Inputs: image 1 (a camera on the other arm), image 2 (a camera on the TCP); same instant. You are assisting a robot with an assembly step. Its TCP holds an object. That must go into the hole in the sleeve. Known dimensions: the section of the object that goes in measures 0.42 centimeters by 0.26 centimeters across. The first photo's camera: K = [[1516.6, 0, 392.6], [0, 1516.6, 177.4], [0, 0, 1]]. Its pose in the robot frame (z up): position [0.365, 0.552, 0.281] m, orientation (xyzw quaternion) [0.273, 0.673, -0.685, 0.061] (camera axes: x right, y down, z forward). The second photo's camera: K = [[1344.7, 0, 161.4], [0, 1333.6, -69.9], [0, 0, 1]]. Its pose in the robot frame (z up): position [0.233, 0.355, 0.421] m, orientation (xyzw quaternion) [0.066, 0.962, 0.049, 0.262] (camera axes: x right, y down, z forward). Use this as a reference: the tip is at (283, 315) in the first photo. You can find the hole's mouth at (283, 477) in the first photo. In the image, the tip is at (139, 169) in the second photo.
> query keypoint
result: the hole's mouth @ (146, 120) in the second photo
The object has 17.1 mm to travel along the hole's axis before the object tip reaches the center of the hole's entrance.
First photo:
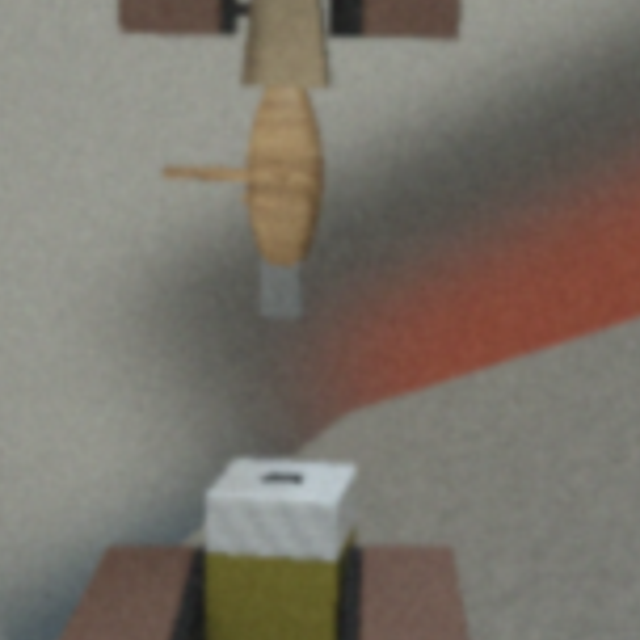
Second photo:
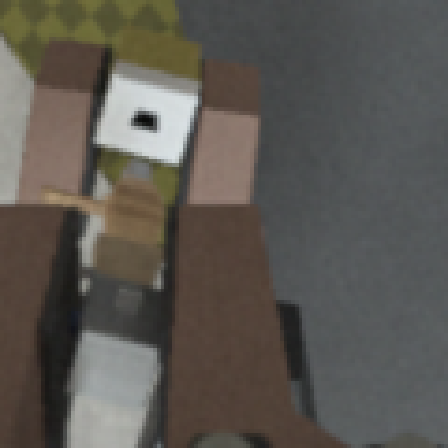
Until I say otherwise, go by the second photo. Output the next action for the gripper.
It's lined up and straight, so push it straight in.

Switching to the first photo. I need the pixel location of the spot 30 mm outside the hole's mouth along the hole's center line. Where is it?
(285, 190)

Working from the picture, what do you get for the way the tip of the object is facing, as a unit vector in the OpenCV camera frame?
[-0.02, 0.99, 0.11]

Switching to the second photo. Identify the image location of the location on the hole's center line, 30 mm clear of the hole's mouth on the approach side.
(134, 211)

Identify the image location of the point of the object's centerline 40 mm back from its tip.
(119, 323)

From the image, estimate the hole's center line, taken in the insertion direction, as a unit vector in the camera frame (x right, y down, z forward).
[0.04, -0.26, 0.96]

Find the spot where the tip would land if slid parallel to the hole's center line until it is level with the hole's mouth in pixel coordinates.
(145, 120)

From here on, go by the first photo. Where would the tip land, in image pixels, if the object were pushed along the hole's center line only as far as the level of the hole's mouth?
(282, 477)
